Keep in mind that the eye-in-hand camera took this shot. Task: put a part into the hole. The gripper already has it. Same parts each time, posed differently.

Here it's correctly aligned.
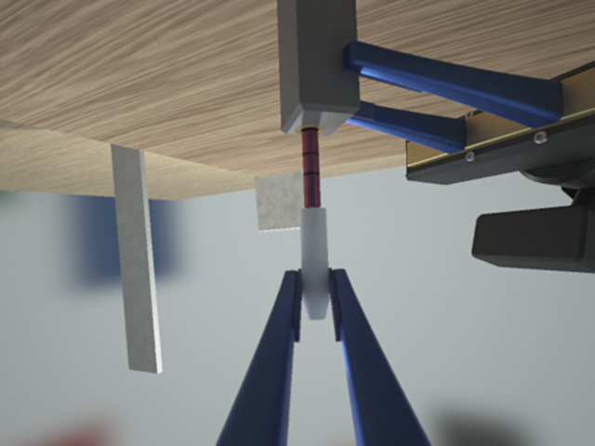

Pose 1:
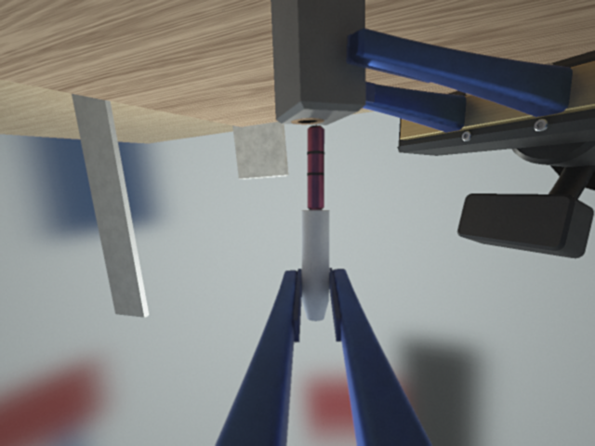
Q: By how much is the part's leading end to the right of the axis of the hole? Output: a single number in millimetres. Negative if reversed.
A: 2.9
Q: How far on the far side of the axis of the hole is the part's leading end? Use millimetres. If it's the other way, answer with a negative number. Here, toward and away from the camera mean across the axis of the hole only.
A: 2.6
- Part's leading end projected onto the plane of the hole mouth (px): (315,122)
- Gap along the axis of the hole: 1.4 mm

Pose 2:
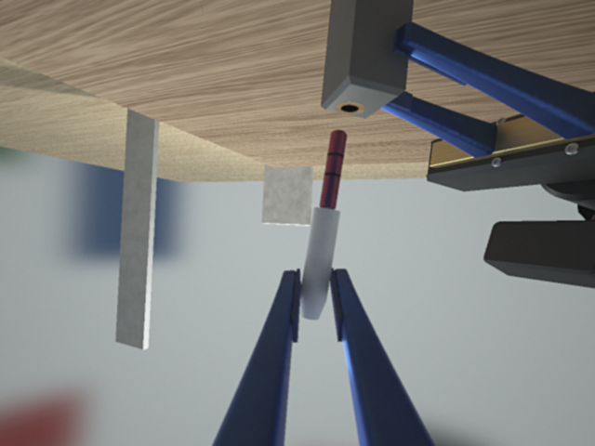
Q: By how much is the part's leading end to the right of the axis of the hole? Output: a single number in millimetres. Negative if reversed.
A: -3.0
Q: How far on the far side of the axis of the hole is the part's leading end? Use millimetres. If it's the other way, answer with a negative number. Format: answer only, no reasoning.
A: -2.5
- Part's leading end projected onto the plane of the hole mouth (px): (341,105)
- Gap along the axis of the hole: 10.2 mm

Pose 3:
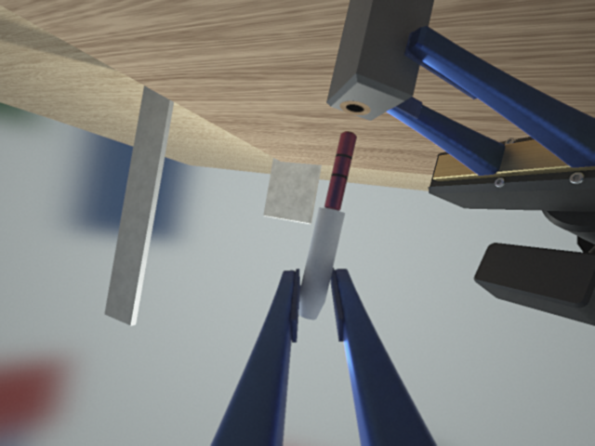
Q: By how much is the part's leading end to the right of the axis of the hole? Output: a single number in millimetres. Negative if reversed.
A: 0.0
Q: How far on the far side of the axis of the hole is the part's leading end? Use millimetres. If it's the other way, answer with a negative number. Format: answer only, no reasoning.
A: 0.0
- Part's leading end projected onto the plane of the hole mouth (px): (355,108)
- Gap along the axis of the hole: 9.8 mm

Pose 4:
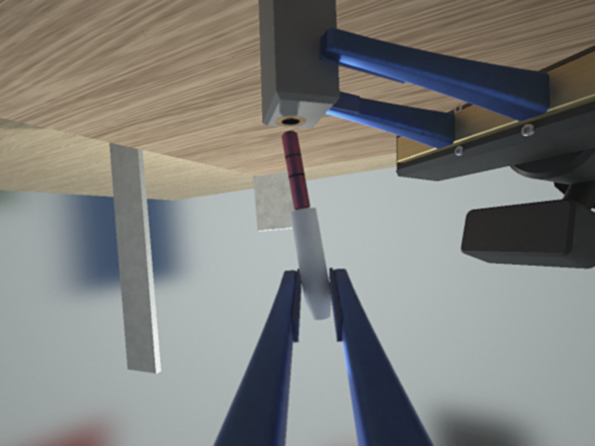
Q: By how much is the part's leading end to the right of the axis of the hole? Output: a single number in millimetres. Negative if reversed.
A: -0.8
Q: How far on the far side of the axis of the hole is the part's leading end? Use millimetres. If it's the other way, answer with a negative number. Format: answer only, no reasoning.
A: 2.2
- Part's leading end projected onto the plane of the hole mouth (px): (288,123)
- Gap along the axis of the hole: 3.4 mm

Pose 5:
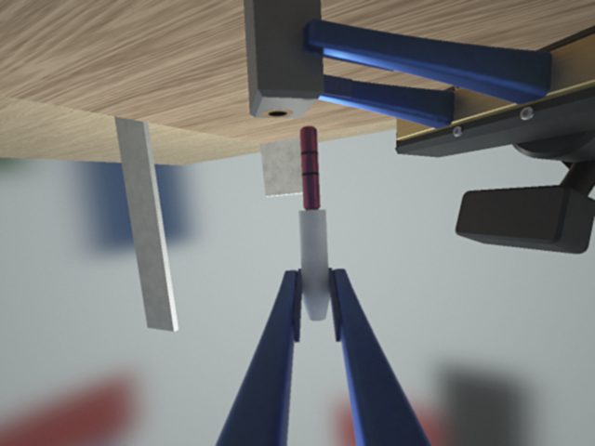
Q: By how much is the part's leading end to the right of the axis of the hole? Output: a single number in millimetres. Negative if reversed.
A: 11.0
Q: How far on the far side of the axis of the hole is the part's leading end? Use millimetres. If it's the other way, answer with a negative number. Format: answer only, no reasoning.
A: -2.1
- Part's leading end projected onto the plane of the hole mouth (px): (307,110)
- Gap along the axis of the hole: 6.0 mm
